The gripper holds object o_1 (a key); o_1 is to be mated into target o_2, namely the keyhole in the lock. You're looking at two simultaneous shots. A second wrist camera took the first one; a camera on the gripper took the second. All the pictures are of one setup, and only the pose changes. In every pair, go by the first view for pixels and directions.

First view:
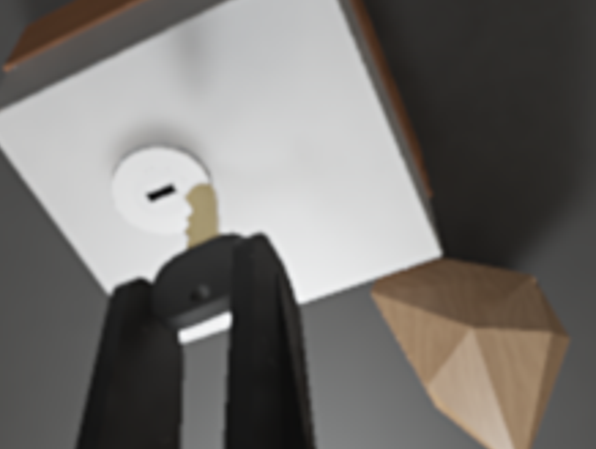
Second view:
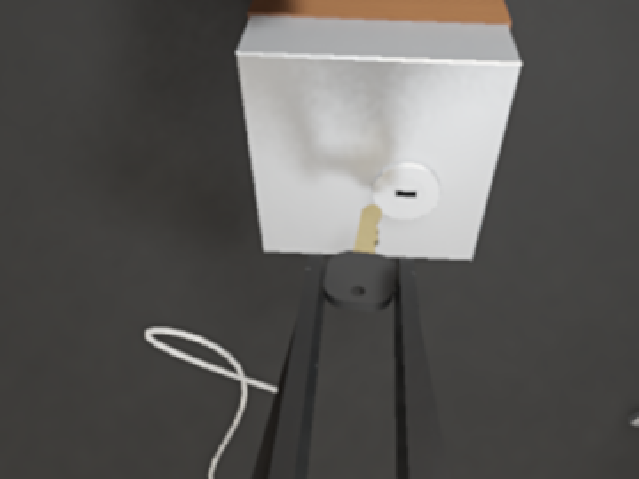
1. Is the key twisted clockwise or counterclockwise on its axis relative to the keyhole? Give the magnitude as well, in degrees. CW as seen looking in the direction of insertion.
0°
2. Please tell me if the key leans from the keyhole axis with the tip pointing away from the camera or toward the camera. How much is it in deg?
3° away
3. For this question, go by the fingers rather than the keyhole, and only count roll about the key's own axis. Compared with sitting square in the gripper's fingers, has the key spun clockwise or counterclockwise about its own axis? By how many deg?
0°
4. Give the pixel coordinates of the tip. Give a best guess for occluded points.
(199, 188)
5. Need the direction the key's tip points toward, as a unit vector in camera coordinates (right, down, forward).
[-0.02, -0.62, 0.79]

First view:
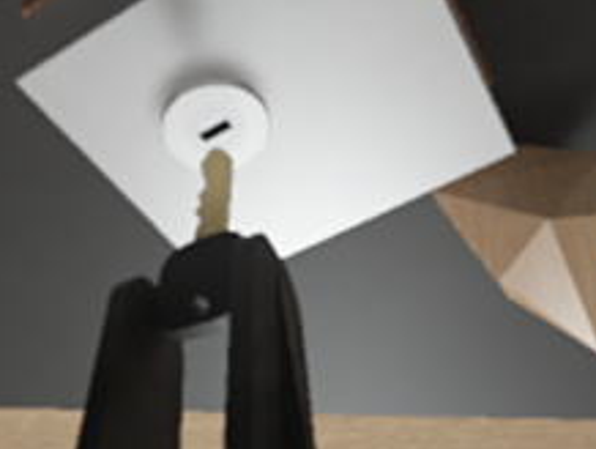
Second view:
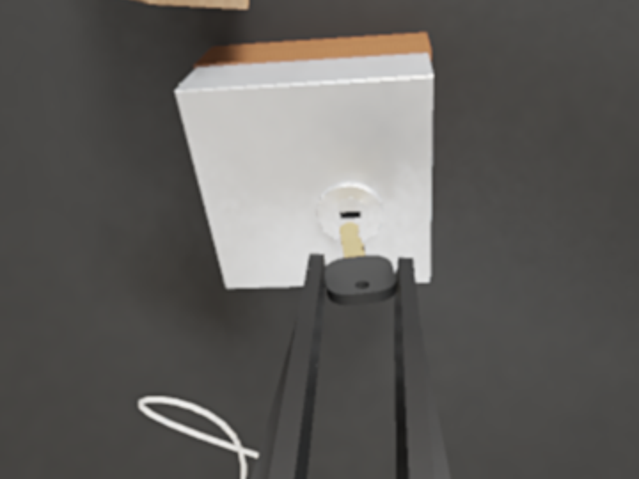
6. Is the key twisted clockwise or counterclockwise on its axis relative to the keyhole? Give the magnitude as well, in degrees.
0°
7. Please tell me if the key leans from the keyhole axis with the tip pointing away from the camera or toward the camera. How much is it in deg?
7° toward
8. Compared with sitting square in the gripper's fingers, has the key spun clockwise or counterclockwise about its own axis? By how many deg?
6° counterclockwise
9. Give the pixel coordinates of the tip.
(217, 151)
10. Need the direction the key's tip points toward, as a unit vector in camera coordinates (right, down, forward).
[0.08, -0.83, 0.55]

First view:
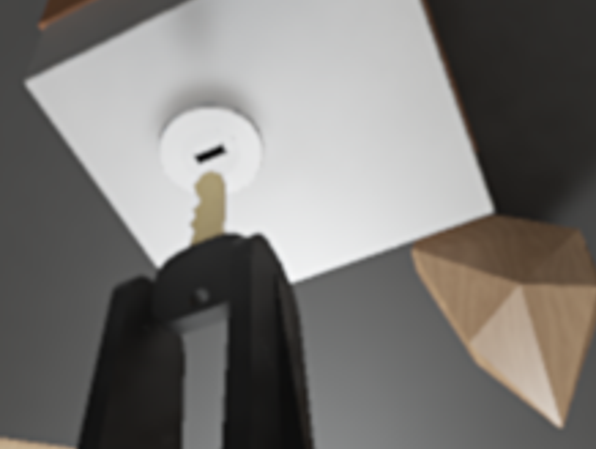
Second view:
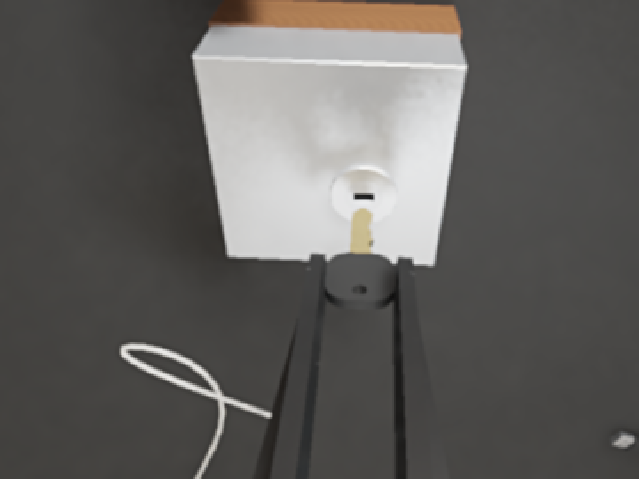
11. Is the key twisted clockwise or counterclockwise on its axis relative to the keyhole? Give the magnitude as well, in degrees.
0°
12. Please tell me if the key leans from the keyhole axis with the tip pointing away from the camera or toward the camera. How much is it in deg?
0°
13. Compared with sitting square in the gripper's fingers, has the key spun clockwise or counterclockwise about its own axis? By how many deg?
0°
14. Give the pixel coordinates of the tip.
(209, 175)
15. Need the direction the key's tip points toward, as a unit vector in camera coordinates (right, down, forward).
[0.04, -0.69, 0.72]
